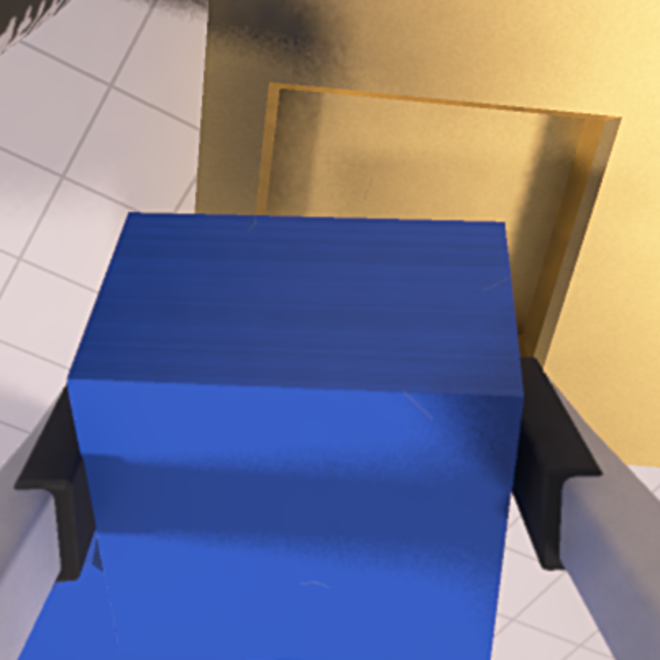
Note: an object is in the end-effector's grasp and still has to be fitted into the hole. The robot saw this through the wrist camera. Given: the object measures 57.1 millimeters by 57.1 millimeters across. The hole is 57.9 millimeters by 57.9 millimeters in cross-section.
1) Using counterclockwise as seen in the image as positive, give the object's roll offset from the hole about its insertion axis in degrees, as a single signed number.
8
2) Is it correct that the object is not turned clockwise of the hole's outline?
Yes
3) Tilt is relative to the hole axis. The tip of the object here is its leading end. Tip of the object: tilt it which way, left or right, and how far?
5° to the left
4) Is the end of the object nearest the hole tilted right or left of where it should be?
right
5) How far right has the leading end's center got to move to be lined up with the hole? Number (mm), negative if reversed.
19.3
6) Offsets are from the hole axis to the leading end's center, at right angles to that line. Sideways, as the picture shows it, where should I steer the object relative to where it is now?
Further right
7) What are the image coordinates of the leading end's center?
(316, 359)
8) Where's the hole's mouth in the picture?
(416, 246)
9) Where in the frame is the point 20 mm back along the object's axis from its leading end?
(307, 445)
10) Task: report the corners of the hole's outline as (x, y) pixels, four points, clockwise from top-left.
(279, 93), (608, 125), (531, 374), (250, 350)
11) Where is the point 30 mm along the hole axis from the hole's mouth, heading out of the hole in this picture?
(432, 348)
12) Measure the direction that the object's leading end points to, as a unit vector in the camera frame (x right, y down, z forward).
[0.09, -0.60, 0.80]
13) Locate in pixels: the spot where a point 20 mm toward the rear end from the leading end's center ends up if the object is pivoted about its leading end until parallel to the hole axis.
(318, 445)
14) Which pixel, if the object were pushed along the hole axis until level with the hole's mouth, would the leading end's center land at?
(314, 247)
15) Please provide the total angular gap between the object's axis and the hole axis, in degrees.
5
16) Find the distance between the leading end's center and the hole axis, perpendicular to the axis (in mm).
19.4
